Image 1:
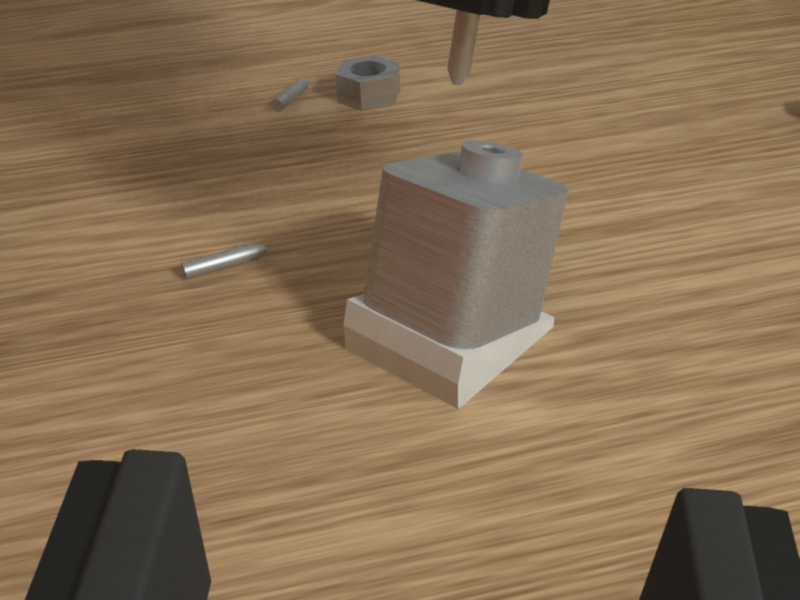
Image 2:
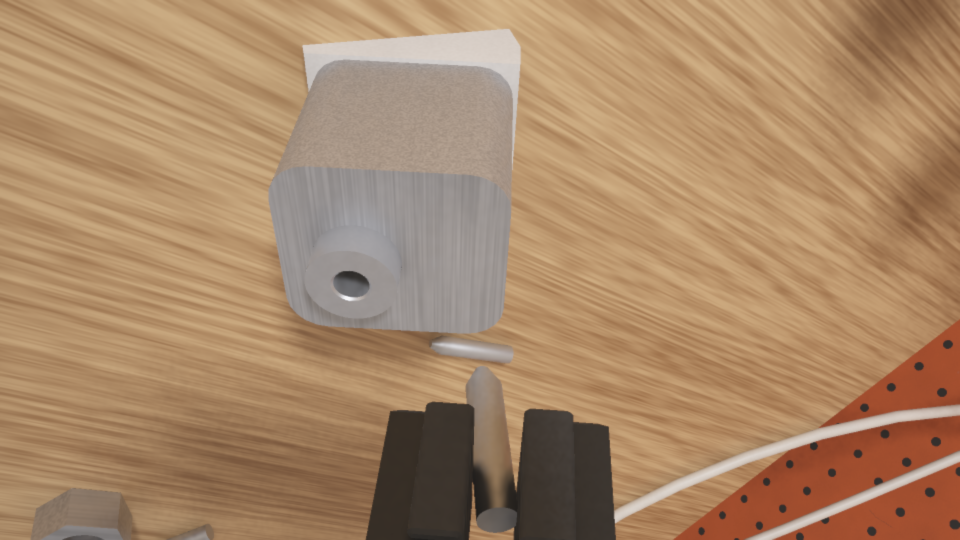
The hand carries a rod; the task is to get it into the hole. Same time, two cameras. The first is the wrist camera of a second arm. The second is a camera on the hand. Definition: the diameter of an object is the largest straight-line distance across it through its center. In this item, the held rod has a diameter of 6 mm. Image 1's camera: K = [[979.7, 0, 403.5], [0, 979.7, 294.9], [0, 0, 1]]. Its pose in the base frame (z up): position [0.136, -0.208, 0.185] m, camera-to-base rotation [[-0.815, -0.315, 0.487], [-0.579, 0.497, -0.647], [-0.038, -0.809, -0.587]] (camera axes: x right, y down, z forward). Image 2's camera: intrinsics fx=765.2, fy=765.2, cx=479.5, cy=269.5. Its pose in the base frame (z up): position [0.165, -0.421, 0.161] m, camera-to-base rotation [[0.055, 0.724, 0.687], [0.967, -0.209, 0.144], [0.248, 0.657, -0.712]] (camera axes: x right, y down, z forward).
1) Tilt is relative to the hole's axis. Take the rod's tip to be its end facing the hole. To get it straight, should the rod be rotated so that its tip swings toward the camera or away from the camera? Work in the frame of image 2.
Toward the camera
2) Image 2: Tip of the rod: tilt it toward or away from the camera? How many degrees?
Toward, 5°
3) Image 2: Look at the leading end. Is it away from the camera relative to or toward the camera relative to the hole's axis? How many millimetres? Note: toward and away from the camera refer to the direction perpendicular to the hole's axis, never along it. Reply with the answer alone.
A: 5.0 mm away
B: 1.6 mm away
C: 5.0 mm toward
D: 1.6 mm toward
C
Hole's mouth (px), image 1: x=492, y=149
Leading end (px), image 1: x=456, y=83
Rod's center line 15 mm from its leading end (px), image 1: x=466, y=25
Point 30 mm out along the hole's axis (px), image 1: x=512, y=43
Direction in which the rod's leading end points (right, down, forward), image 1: [-0.13, 0.85, 0.51]
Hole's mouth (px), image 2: x=350, y=286
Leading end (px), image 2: x=481, y=371
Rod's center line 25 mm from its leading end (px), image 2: x=495, y=498
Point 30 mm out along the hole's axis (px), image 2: x=319, y=414
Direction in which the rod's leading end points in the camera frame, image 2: [-0.07, -0.62, 0.78]
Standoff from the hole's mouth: 20.7 mm
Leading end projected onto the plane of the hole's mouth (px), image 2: x=486, y=286
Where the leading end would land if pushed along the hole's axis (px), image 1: x=443, y=161
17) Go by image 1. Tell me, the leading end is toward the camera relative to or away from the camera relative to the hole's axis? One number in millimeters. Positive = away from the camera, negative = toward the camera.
-22.2
